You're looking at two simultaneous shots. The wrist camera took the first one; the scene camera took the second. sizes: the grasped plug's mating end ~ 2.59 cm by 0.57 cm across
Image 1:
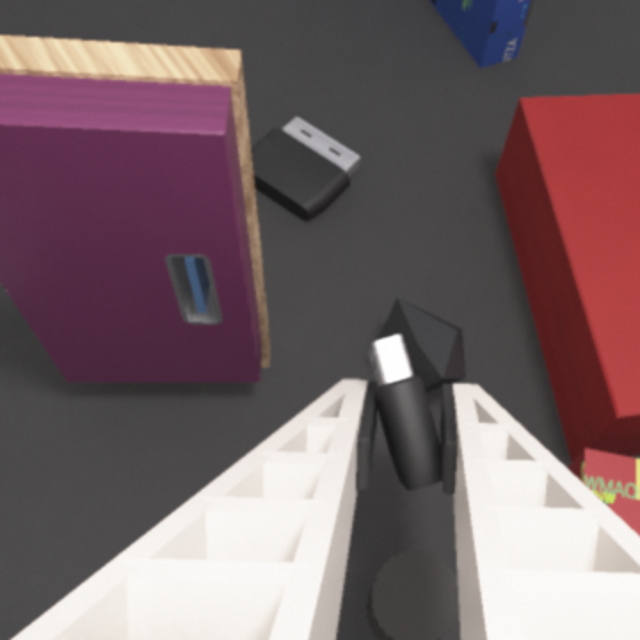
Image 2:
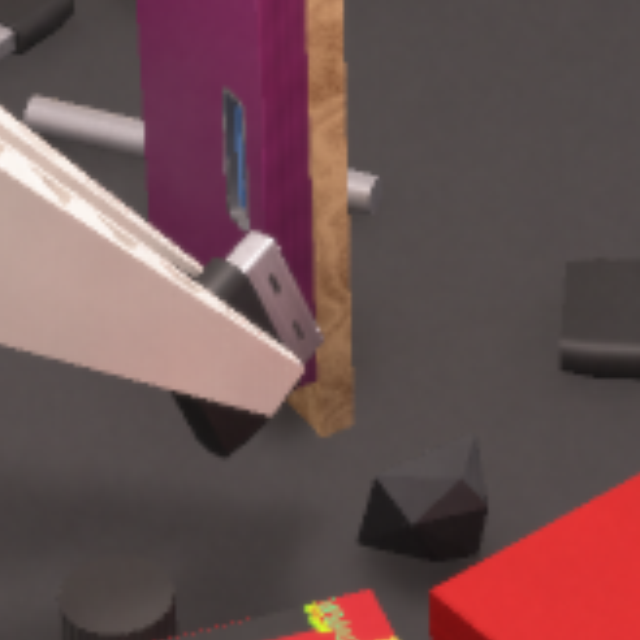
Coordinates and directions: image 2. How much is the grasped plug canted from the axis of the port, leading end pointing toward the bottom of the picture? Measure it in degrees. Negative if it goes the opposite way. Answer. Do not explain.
-25
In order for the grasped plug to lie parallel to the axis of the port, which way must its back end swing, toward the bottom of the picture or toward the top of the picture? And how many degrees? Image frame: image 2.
25 degrees up
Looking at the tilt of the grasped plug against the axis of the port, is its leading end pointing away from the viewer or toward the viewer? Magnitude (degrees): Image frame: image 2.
1 degree away
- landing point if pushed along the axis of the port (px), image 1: [382, 294]
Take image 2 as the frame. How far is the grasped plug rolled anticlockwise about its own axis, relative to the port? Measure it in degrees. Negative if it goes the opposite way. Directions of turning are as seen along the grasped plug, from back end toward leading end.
5
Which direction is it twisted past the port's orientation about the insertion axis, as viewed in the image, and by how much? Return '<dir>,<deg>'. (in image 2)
counterclockwise,5
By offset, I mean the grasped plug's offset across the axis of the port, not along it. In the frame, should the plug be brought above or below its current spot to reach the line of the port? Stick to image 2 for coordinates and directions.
Above
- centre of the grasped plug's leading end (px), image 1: [383, 344]
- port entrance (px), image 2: [235, 160]
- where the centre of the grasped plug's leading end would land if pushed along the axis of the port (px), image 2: [345, 264]
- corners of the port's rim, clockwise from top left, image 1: [169, 256], [203, 257], [218, 322], [188, 321]
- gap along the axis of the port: 11.1 mm
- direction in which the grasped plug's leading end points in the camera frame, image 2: [0.63, -0.63, 0.45]
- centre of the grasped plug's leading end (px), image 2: [288, 286]
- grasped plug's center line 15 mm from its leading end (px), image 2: [231, 349]
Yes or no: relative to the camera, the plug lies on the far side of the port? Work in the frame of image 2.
No
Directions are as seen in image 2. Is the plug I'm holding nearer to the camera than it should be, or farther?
It's nearer than it should be.
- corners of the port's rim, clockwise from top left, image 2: [224, 90], [241, 106], [246, 229], [230, 213]
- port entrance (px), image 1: [195, 291]
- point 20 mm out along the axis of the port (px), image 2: [135, 196]
